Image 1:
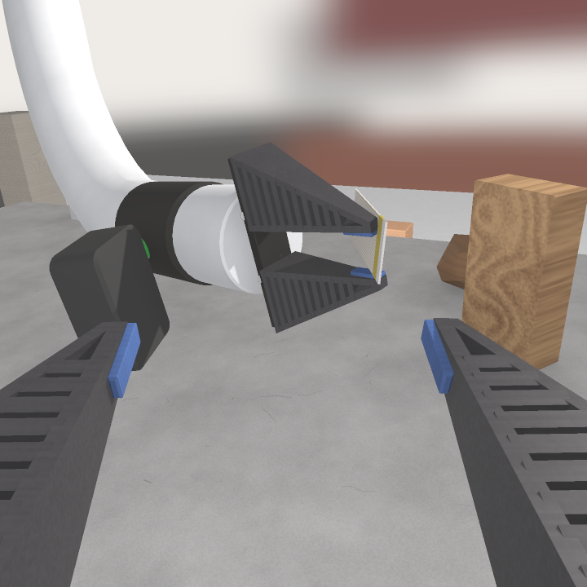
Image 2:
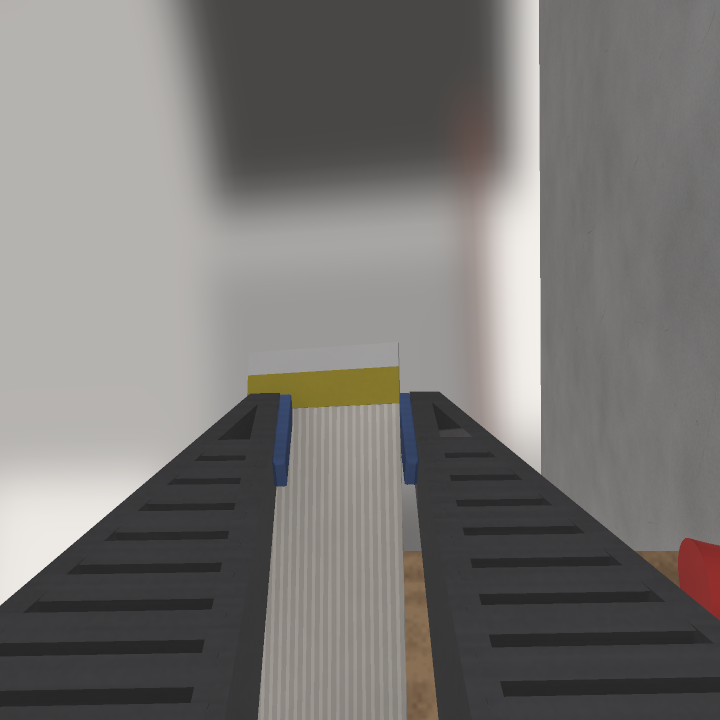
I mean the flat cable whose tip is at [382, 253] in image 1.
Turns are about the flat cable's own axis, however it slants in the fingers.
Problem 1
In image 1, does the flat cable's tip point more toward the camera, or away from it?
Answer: Toward
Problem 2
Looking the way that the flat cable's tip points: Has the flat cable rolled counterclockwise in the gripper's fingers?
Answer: Yes
